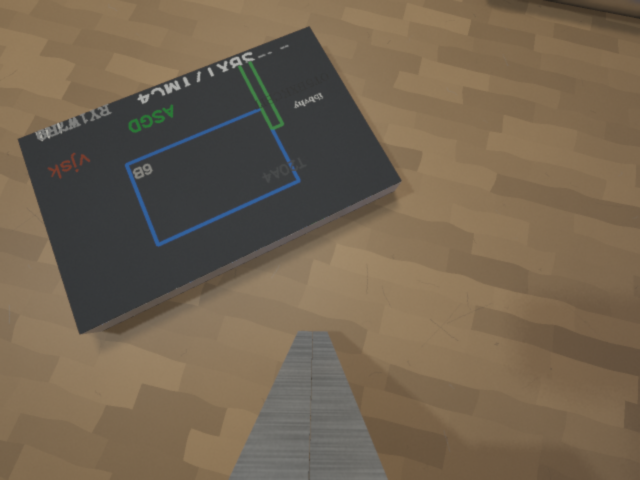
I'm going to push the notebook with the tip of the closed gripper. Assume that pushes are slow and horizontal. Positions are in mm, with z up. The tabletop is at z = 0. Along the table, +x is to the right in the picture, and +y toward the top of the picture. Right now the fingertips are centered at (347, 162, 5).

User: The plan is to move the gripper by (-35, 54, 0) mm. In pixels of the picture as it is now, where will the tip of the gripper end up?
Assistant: (238, 214)

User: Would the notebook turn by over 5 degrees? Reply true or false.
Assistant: false

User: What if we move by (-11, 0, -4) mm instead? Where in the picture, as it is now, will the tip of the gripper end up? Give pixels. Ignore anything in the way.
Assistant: (286, 335)
